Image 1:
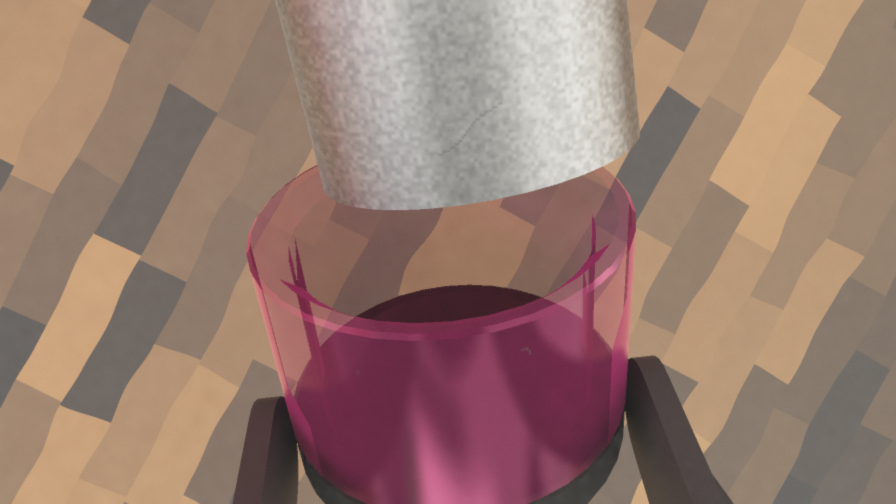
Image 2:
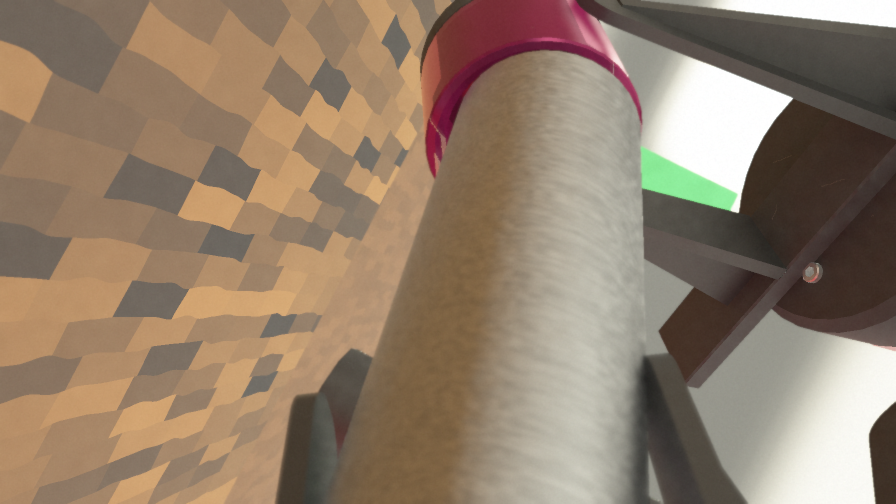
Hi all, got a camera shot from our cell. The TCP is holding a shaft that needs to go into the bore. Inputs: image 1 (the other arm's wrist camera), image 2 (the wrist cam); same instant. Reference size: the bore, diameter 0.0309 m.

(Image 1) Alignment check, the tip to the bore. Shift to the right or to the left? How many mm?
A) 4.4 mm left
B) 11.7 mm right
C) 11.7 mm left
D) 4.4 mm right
A
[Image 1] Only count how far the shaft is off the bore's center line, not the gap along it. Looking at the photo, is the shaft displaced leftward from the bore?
No
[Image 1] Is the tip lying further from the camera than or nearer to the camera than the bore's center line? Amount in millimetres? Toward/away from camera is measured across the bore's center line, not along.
Further, 1.0 mm
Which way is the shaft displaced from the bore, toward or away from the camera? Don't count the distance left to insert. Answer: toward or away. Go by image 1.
away
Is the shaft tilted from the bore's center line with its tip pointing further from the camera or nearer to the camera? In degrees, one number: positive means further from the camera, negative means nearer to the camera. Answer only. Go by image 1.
-12.4
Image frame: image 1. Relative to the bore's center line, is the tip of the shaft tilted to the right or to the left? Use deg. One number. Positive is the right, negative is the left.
5.8
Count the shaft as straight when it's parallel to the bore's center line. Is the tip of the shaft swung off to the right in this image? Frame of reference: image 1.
Yes.
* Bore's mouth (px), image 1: (439, 211)
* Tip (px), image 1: (478, 153)
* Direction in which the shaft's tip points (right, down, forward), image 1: [0.19, 0.91, 0.36]
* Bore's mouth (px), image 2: (534, 142)
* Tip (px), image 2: (546, 136)
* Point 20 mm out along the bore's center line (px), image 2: (552, 208)
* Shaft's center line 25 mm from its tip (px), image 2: (532, 226)
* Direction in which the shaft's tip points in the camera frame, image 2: [0.18, -0.62, 0.76]
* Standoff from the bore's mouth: 5.6 mm
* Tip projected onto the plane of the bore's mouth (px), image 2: (541, 119)
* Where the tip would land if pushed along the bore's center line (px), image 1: (482, 203)
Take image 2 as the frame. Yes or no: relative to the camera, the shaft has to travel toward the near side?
No
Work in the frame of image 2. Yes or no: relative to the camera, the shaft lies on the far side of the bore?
No
